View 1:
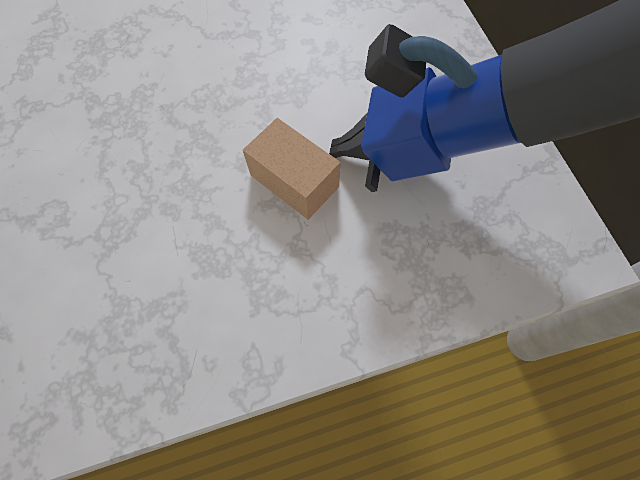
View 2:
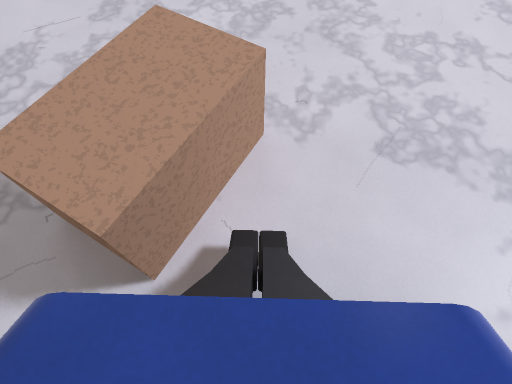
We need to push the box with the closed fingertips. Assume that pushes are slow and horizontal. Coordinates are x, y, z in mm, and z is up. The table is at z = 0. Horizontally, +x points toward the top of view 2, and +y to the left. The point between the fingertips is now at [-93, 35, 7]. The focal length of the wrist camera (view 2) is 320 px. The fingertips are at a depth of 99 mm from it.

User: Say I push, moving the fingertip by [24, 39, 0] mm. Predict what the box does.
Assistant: It slides, and turns clockwise by about 35° (seen from above).

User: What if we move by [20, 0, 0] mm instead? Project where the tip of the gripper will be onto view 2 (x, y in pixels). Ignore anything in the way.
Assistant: [258, 183]
